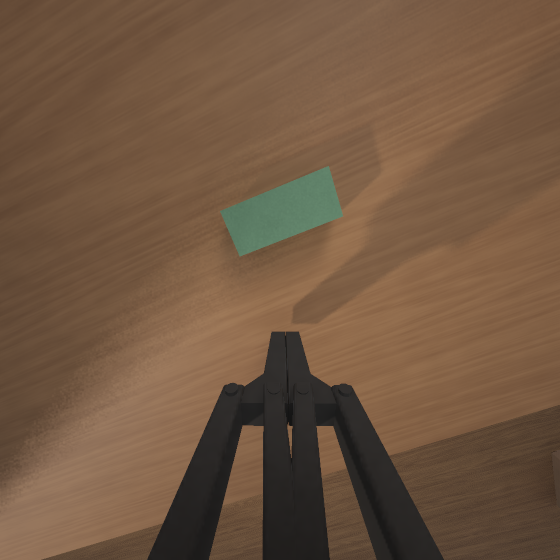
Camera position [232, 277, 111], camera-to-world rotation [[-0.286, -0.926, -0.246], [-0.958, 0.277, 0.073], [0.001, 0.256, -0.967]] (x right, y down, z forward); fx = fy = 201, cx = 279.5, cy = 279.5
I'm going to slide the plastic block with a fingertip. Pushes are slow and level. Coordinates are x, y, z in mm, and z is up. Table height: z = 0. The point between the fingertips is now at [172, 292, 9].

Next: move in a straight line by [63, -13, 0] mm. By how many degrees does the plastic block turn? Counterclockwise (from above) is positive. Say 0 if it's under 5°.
-21

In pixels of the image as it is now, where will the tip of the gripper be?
[274, 222]

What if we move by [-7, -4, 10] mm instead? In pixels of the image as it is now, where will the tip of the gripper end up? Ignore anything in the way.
[295, 359]

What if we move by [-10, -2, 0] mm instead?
[293, 354]

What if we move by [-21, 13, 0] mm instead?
[274, 375]
